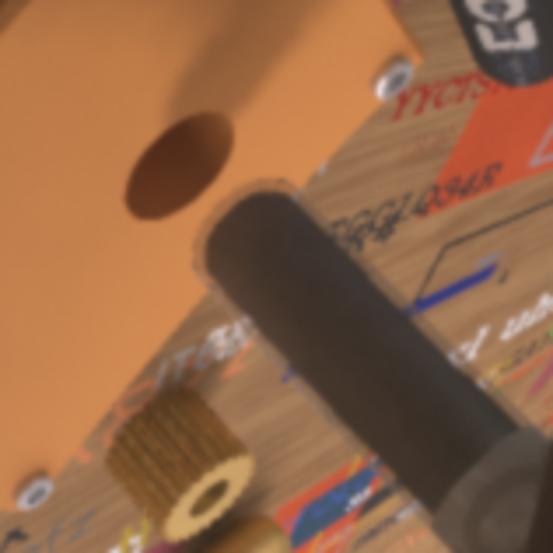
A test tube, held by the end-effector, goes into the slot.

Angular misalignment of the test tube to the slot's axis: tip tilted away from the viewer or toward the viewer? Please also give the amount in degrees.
Away, 3 deg
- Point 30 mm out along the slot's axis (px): (359, 357)

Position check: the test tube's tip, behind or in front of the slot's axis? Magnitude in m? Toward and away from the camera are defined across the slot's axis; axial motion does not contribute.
In front, 0.0039 m
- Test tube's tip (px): (240, 225)
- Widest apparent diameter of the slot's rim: 138 px
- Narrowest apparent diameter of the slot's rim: 72 px
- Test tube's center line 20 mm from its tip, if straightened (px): (371, 362)
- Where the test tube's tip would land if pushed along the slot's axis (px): (170, 149)
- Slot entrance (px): (180, 167)
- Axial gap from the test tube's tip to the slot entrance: 0.0125 m
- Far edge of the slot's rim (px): (204, 192)
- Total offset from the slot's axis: 0.0039 m
